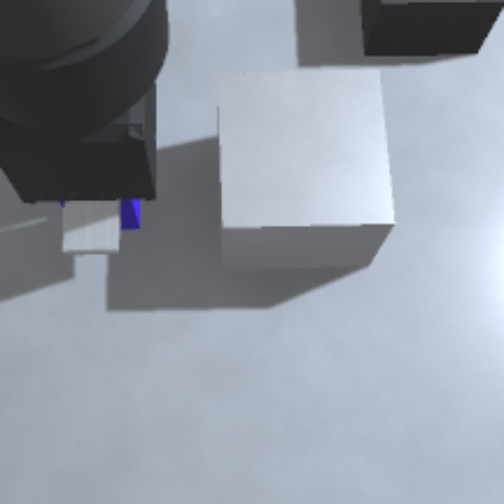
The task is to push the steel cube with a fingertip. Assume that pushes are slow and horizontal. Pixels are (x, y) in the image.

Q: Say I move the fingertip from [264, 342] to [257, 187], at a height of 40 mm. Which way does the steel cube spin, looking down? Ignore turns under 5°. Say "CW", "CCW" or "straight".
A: CW
